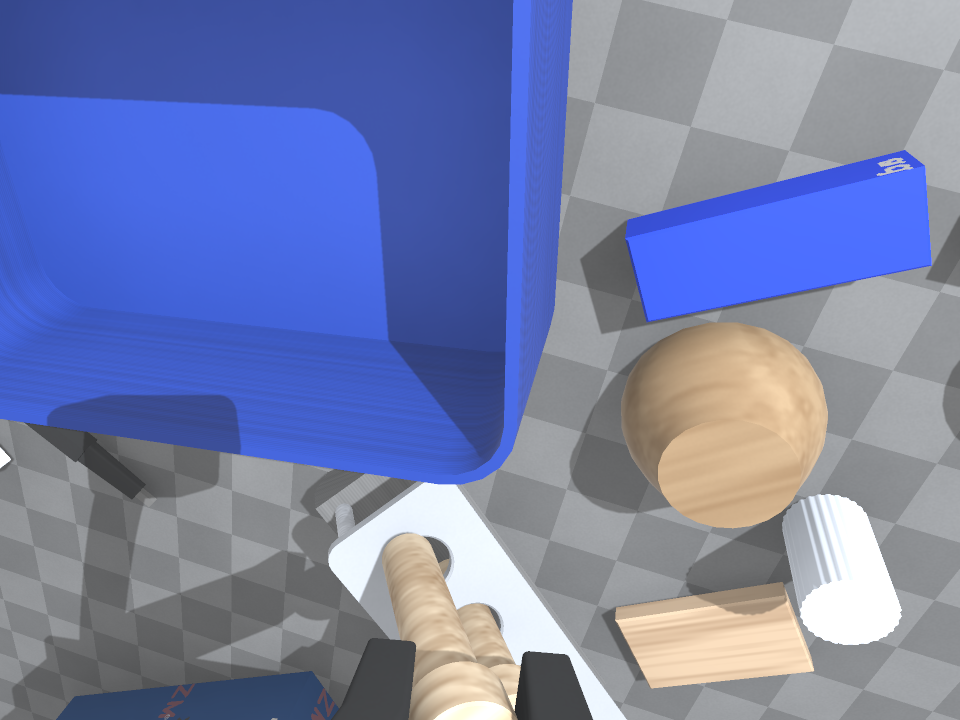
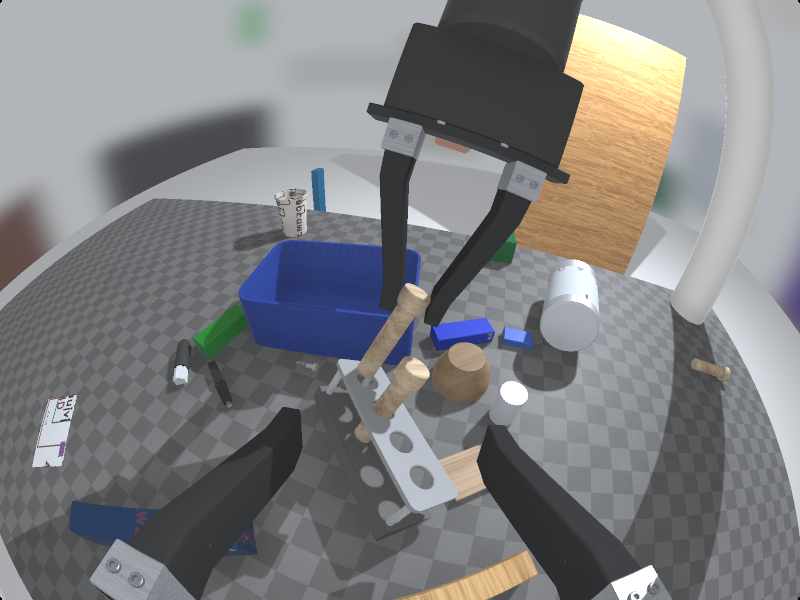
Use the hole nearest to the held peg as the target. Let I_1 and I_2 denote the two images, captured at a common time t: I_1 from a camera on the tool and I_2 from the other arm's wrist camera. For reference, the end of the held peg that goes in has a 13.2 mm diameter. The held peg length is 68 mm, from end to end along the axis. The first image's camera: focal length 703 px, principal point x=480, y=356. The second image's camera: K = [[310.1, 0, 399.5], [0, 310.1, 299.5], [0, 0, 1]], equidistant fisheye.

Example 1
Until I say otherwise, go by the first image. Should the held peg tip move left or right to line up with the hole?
right

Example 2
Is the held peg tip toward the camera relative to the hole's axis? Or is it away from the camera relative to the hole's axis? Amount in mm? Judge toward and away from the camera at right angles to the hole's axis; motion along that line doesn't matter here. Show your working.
The first image: tip at x=407, y=557, hole at x=421, y=566
The second image: tip at x=365, y=371, hole at x=368, y=380
Let g be the gap along the axis, d the offset away from the first image's camera, and s the offset to the right in the first image
s ≈ -2.7 mm
In the first image it looks -3.4 mm out along the axis: 0.5 g + 0.86 d + 0.01 s = -3.4
In the second image it looks 4.0 mm out along the axis: 0.82 g - 0.49 d + 0.28 s = 4.0
Solving: g = 2.6 mm, d = -5.4 mm
=> toward, 5.4 mm

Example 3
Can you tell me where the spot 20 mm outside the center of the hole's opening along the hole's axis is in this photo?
x=436, y=608

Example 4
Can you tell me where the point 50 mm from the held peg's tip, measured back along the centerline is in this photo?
x=447, y=683

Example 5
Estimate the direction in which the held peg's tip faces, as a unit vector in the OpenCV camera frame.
[-0.25, -0.21, 0.95]

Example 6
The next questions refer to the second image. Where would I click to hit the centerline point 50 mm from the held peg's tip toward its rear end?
x=403, y=314

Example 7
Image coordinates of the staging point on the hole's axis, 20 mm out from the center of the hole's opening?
x=382, y=359

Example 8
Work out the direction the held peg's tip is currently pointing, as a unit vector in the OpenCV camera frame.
[-0.51, 0.79, 0.33]

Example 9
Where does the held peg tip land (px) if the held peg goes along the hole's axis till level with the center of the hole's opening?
x=363, y=373

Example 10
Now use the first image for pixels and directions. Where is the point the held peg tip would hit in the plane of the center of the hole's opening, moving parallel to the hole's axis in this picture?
x=406, y=552

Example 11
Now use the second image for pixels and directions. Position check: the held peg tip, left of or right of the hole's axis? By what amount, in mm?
left, 4.9 mm

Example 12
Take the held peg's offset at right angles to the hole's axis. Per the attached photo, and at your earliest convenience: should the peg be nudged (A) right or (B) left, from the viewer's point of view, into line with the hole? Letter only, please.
A
